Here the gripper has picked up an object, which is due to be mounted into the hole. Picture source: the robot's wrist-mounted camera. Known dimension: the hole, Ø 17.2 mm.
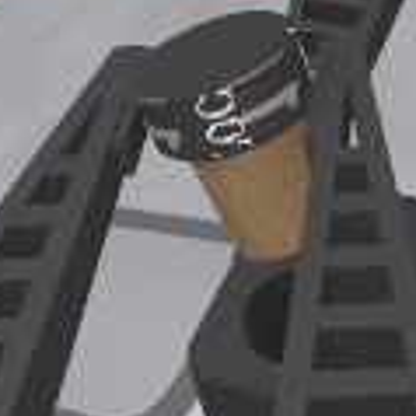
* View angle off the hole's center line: 35°
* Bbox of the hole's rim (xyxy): [242, 267, 355, 364]
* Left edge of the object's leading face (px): (238, 247)
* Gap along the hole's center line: 21.0 mm
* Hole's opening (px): (298, 314)

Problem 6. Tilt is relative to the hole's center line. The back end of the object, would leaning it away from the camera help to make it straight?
No

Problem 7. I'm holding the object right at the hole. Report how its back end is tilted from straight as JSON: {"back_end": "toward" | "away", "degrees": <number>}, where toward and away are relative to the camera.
{"back_end": "away", "degrees": 21}
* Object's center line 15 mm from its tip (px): (248, 141)
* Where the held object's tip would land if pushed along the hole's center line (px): (300, 314)

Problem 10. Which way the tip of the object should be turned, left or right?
It should be turned to the left.

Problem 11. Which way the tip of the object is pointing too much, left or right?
It points too much to the right.
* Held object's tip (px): (284, 229)
